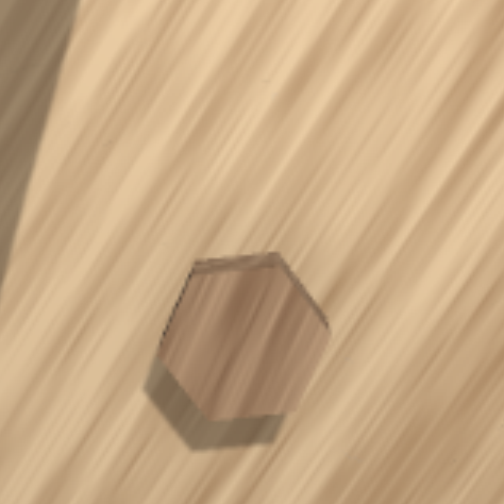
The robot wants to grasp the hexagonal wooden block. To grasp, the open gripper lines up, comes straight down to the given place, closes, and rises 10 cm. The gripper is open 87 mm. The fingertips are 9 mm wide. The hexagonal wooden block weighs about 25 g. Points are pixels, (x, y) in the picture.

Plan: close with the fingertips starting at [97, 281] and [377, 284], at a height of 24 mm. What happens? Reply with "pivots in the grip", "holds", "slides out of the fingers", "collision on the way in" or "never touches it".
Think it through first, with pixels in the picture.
Way in: clear.
Between the pads: nothing. They close 3 mm short of it.
Answer: never touches it
